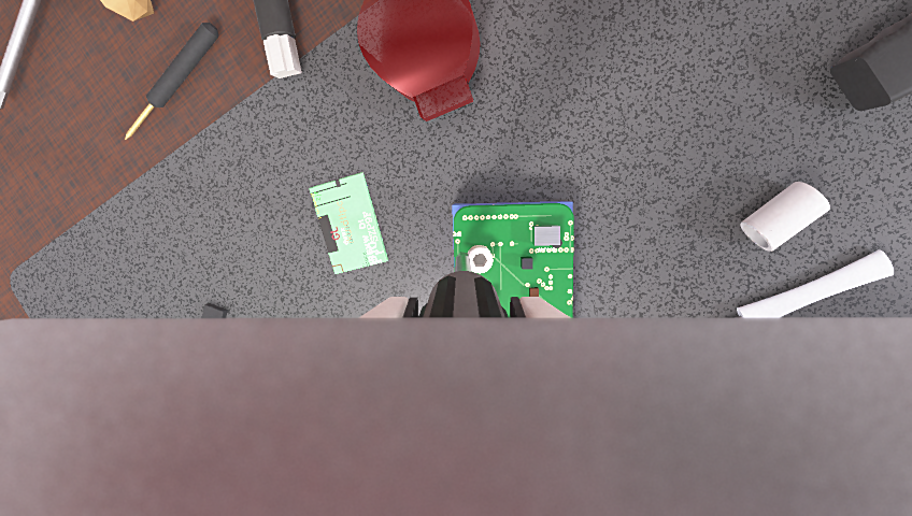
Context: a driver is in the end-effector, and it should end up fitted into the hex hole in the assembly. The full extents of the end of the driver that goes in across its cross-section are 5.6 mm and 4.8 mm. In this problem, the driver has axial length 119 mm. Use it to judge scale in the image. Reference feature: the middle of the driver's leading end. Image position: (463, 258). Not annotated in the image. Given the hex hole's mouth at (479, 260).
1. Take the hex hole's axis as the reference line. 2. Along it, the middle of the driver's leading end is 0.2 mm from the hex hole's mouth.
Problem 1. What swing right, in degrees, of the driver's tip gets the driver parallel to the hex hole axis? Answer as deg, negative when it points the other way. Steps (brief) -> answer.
Tip at (463, 258)
50 mm back along its center line: (463, 286)
If it were straight, that would be at (463, 286)
The difference has a component of 0.3 px right
At about 3.61 px/mm, that's 0.3 / 3.61 = 0.1 mm
Its back end leans asin(0.1 / 50) = 0° that way
So: 0
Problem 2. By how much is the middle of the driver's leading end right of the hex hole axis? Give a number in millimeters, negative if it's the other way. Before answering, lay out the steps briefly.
Tip at (463, 258), hex hole at (479, 260)
Gap along the axis ≈ 0.2 mm
Pushed straight in, it lands at (463, 258)
Its miss has a component of 16.7 px left
Scale that way ≈ 2.53 px/mm
Offset = 16.7 / 2.53 = 6.6 mm
So: -6.6
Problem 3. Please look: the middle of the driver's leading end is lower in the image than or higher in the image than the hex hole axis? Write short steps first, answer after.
Tip at (463, 258), hex hole at (479, 260)
Gap along the axis ≈ 0.2 mm
Pushed straight in, it lands at (463, 258)
Its miss has a component of 2.5 px up in the image
Scale that way ≈ 2.5 px/mm
Offset = 2.5 / 2.5 = 1.0 mm
So: Higher
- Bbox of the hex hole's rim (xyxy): [472, 253, 487, 267]
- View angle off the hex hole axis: 10 degrees
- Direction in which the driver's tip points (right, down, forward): [0.02, -0.16, 0.99]
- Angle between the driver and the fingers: 6 degrees
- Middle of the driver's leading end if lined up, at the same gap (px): (479, 260)
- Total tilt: 0 degrees
